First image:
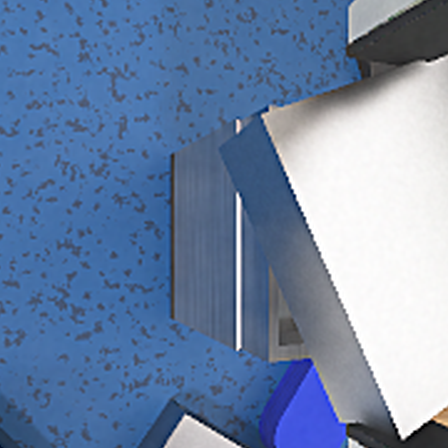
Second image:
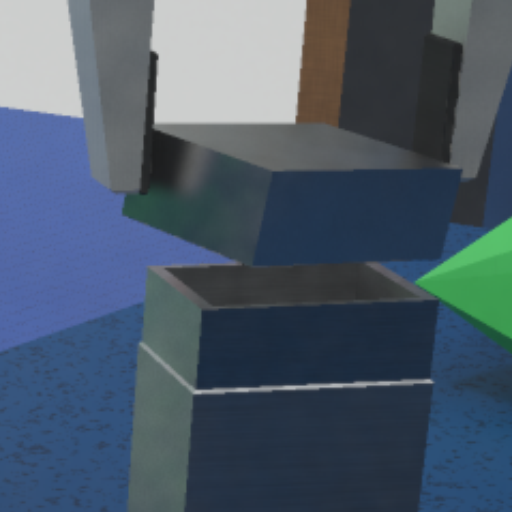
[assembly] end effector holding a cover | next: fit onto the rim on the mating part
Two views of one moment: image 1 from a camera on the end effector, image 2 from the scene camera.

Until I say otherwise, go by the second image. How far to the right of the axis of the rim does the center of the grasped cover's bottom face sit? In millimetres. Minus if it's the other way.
-2.6

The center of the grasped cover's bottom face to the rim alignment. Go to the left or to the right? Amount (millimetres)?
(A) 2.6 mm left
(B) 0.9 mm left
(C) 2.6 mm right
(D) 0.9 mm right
C

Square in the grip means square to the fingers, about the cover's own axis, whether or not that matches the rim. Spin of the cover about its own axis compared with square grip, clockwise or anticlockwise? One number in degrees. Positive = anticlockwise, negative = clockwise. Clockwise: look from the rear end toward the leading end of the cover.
23

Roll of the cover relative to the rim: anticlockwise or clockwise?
anticlockwise

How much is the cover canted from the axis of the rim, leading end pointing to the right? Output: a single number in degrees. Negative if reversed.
-7

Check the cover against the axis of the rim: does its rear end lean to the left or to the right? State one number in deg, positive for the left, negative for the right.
-7

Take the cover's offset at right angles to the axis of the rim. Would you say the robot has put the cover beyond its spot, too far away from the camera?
Yes

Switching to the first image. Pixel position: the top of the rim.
x=350, y=234

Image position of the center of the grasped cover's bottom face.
x=364, y=243

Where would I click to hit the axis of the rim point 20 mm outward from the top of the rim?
x=408, y=233

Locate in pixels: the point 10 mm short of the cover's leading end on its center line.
x=395, y=237

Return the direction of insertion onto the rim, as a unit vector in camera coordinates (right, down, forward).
[-0.45, 0.00, 0.89]

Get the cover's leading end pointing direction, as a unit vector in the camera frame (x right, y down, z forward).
[-0.48, 0.12, 0.87]

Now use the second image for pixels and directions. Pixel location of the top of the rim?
x=288, y=282

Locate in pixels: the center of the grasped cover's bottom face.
x=279, y=237

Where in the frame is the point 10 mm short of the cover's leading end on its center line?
x=290, y=189

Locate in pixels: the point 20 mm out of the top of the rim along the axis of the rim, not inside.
x=297, y=185

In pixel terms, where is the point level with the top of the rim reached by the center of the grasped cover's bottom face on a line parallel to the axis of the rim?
x=276, y=280

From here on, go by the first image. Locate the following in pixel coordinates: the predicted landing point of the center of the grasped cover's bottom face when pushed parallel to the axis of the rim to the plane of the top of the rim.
x=341, y=243
